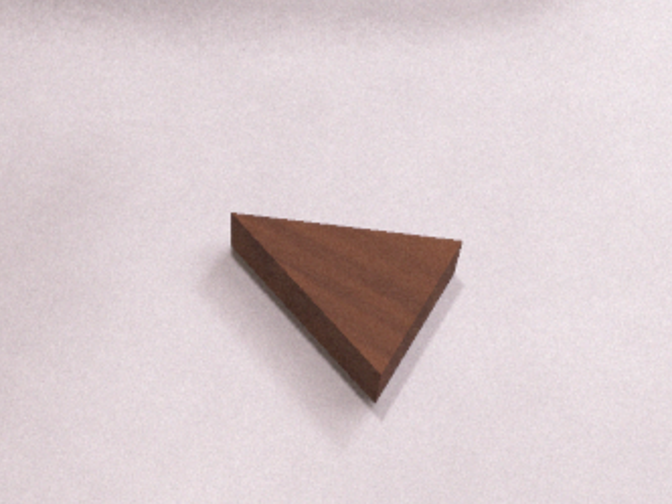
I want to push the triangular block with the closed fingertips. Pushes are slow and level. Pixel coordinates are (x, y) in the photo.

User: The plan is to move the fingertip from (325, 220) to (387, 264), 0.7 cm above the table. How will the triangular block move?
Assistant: It slides, and turns clockwise by about 10° (seen from above).

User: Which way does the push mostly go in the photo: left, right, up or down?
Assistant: right
